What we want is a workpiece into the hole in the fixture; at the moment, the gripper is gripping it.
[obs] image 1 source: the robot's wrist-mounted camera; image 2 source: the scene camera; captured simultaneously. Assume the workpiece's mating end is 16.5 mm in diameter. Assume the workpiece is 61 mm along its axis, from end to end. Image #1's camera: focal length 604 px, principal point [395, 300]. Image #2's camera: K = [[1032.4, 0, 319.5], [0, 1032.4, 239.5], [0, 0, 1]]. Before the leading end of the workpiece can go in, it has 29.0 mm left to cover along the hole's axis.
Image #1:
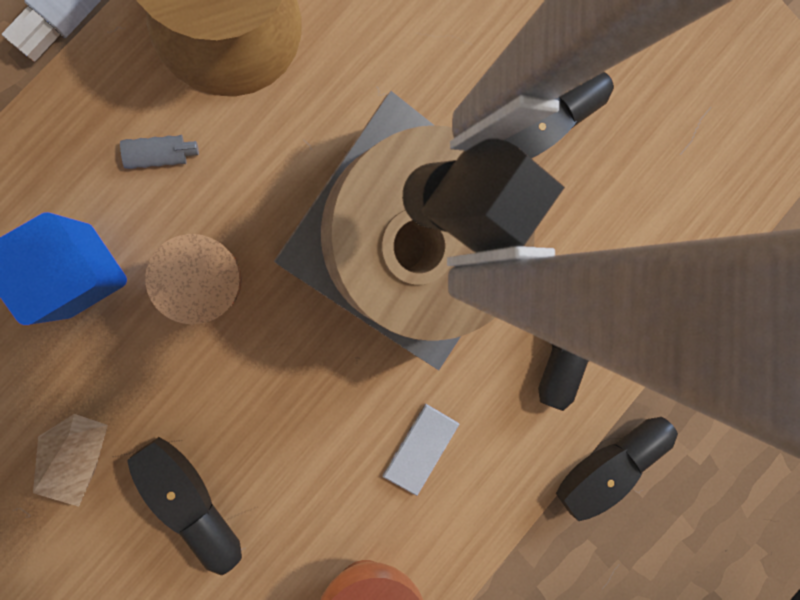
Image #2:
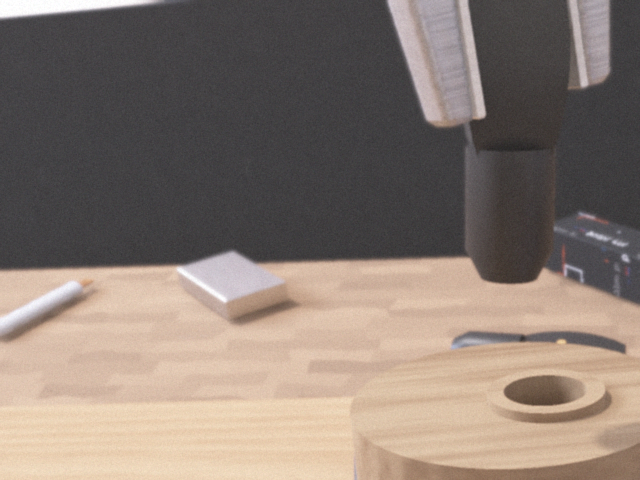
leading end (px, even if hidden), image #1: [427, 195]
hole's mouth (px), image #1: [419, 246]
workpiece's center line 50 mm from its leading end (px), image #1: [501, 199]
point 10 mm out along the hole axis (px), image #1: [429, 246]
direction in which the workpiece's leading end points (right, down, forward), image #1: [-0.23, -0.18, 0.96]
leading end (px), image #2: [508, 277]
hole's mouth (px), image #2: [544, 390]
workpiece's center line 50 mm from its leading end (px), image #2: [512, 9]
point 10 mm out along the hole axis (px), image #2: [541, 344]
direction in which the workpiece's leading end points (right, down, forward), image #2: [0.02, 0.98, 0.20]
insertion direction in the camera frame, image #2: [0.11, 0.97, 0.22]
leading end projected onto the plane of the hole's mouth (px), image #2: [519, 418]
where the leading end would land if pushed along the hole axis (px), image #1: [398, 202]
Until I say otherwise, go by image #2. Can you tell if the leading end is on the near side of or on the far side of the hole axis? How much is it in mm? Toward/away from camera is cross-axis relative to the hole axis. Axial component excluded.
near side, 14.4 mm
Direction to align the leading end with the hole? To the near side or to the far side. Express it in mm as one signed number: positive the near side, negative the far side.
-14.4
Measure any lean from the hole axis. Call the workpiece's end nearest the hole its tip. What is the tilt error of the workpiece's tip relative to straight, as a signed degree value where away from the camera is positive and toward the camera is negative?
-2°
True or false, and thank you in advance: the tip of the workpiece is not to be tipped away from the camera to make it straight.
False
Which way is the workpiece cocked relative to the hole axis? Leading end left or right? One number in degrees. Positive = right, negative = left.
-5
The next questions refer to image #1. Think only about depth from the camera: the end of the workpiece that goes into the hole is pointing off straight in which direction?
Away from the camera
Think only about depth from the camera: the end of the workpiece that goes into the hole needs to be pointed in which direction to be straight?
Toward the camera
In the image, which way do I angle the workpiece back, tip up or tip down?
Tip down
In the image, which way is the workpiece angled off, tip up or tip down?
Tip up
